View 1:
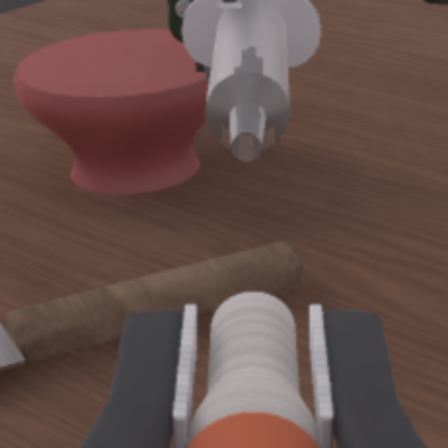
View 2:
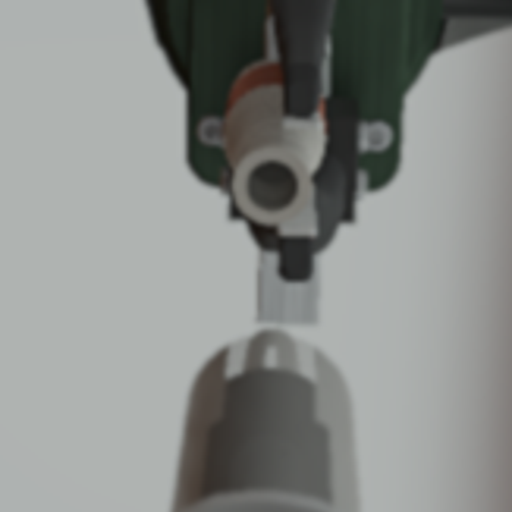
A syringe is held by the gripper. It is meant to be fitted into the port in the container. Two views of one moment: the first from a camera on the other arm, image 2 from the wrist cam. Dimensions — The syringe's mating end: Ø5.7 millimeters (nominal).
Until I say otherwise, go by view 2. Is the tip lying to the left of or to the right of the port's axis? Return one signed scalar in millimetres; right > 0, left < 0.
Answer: +1

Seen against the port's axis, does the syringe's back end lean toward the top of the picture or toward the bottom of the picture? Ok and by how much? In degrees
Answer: 1 degree up

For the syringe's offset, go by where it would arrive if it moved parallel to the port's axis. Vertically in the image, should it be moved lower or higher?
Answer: Higher

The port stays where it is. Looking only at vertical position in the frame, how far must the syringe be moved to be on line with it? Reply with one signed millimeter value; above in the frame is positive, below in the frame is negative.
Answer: +1 mm
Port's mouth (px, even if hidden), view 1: (253, 330)
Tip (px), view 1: (246, 146)
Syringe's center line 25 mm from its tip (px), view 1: (248, 98)
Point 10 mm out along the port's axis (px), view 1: (253, 291)
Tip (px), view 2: (271, 352)
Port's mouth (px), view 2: (272, 186)
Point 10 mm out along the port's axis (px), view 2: (271, 206)
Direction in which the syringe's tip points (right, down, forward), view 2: [0.03, -0.23, 0.97]
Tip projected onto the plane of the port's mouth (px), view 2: (276, 194)
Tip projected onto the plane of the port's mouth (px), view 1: (243, 325)
